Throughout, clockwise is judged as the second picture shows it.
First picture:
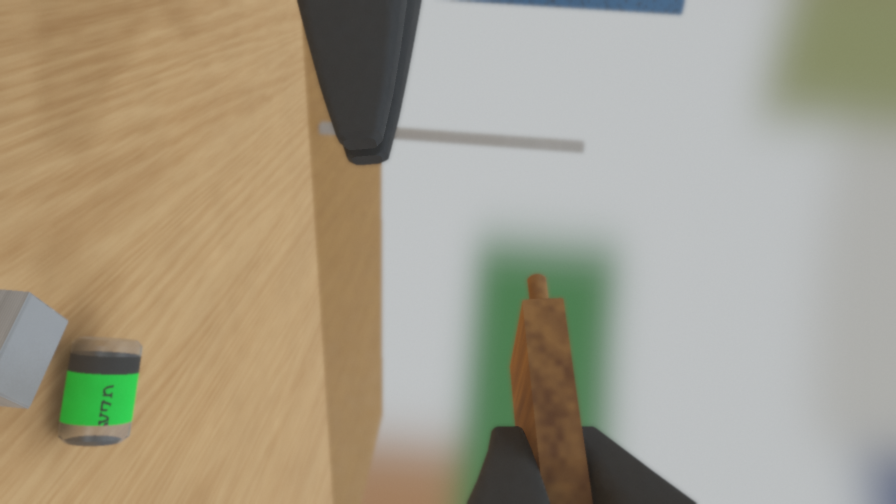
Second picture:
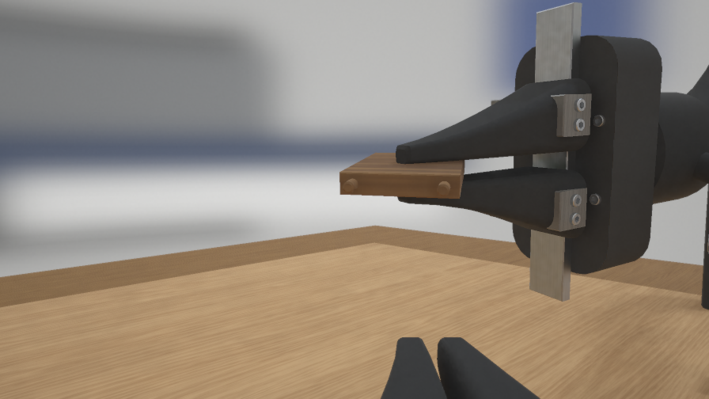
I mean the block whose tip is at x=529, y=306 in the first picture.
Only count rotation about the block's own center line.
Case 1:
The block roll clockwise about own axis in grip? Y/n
Yes
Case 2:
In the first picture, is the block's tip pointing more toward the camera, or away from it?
Away
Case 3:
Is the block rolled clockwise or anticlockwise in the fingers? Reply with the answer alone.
Clockwise
